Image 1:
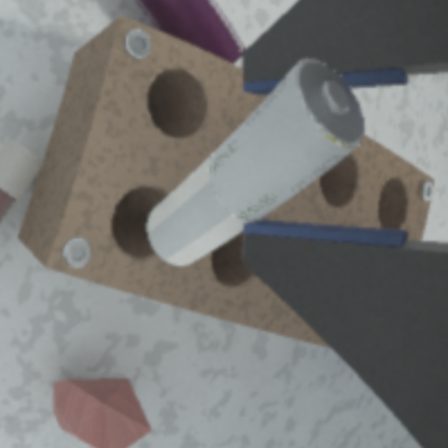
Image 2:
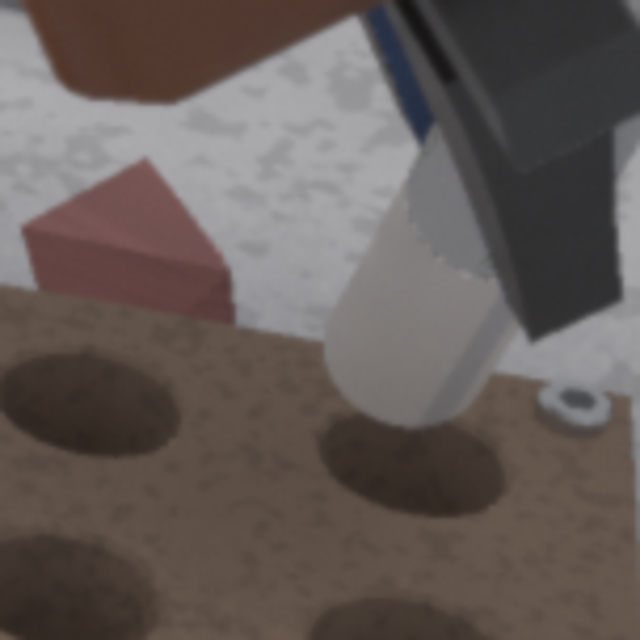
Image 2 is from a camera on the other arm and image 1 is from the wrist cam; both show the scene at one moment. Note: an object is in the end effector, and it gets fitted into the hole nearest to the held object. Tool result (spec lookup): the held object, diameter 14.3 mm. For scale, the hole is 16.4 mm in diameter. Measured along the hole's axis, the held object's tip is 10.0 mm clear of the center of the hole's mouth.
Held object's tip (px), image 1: (175, 233)
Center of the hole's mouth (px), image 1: (145, 222)
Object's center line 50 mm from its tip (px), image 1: (332, 99)
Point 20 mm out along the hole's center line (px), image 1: (184, 235)
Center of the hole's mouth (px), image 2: (414, 458)
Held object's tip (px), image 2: (404, 353)
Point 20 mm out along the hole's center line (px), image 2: (475, 260)
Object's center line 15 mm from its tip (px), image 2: (456, 265)
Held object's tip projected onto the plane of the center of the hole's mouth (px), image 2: (375, 450)
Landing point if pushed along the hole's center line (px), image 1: (157, 227)

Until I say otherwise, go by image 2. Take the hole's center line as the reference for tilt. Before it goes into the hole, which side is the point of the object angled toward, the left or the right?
It's angled toward the left.

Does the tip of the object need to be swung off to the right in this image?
Yes.

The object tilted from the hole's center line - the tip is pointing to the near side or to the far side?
Far side

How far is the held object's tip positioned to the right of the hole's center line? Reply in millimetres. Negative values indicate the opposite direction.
-3.4

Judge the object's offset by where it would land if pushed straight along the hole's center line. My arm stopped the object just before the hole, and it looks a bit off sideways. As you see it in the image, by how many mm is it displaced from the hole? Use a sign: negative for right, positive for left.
+3.4 mm
